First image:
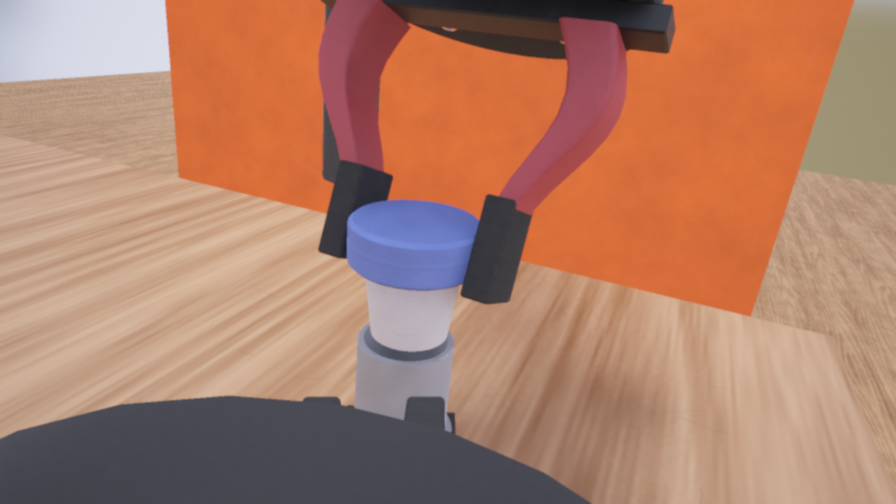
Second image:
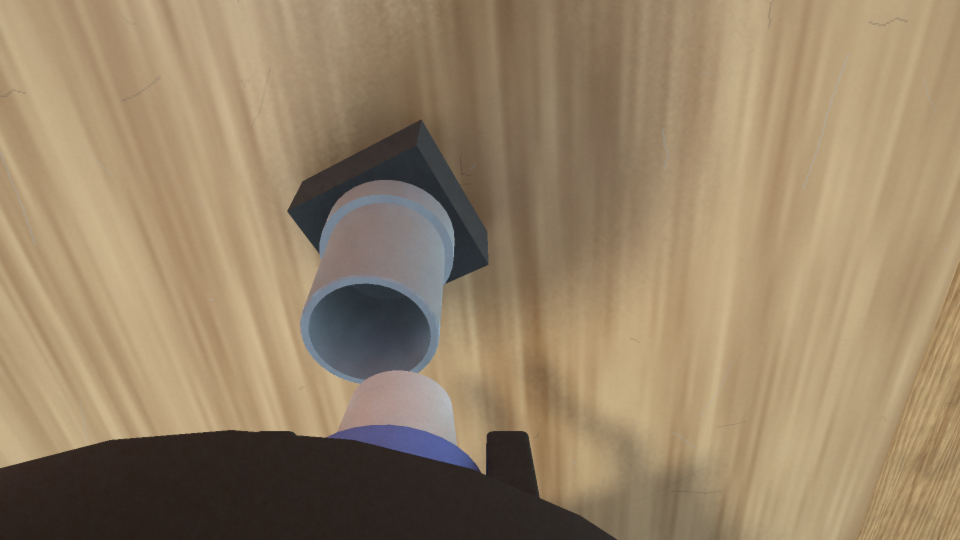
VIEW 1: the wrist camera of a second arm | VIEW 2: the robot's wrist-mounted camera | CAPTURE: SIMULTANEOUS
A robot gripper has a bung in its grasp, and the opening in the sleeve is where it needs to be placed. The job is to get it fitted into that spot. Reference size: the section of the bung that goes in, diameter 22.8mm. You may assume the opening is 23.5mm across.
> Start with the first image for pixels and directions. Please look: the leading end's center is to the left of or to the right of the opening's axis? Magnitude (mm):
0.6 mm right
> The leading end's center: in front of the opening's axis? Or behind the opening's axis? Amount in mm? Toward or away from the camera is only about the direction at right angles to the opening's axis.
12.3 mm in front
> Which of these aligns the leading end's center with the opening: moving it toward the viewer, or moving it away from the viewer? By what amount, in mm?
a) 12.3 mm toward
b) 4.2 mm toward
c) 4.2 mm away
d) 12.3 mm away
d
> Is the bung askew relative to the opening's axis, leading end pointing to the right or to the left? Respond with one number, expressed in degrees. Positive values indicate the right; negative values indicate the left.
0
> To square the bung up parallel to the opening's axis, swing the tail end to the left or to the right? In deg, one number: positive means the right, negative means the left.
0
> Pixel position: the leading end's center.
[409, 330]
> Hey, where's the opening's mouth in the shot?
[406, 337]
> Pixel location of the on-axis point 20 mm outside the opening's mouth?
[411, 272]
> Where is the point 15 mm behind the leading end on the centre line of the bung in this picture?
[413, 276]
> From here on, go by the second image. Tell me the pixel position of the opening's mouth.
[369, 334]
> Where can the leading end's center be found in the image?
[401, 409]
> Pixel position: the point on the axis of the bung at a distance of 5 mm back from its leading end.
[398, 428]
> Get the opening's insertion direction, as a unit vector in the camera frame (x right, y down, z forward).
[0.00, -0.53, 0.84]
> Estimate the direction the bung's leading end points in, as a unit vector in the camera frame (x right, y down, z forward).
[0.01, -0.54, 0.84]
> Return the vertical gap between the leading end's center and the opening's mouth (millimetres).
9.4
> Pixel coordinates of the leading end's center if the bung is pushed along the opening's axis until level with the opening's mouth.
[405, 375]
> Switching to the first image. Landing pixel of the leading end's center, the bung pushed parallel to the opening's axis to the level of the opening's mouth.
[406, 362]
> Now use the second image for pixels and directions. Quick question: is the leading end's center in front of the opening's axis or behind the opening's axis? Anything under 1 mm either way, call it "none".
behind
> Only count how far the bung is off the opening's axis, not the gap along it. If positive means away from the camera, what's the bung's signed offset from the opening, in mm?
+9.1 mm
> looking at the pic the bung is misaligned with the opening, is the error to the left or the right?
to the right
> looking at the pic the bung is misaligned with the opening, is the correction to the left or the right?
to the left
